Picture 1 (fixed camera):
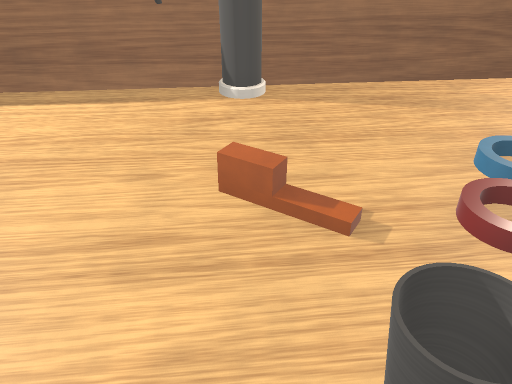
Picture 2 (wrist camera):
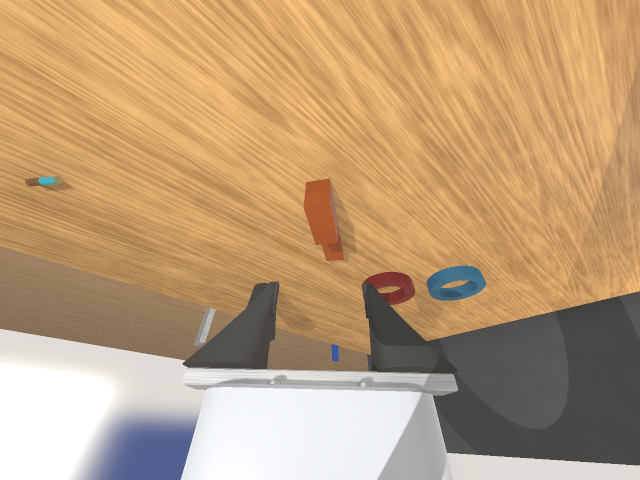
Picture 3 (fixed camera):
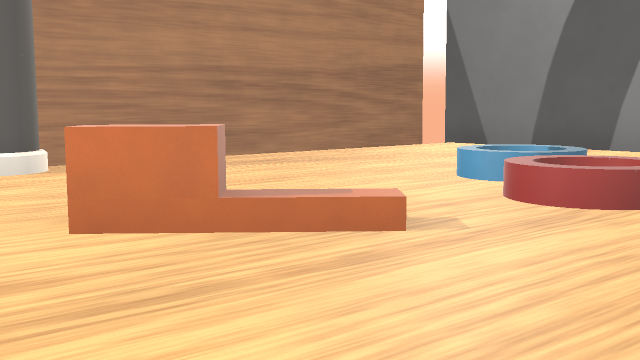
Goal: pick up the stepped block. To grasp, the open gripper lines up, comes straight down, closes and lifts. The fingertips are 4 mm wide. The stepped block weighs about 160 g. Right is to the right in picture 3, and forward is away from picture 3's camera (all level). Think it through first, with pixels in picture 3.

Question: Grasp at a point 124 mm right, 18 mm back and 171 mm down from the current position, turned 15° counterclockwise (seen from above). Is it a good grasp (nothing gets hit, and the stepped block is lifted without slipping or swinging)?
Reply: Open fingertips: (185, 165) and (174, 174)
Their height above the table: 30 mm
Way in: clear.
The fingers overlap it by 23 mm from their tips.
Width at the pads: 32 mm
Once gripped, the pads press on it head-on.
Weight: about 160 g
Center of mass: (198, 186), 9 mm horizontally from the middle of where it's gripped
The pads can hold that.
Answer: Yes
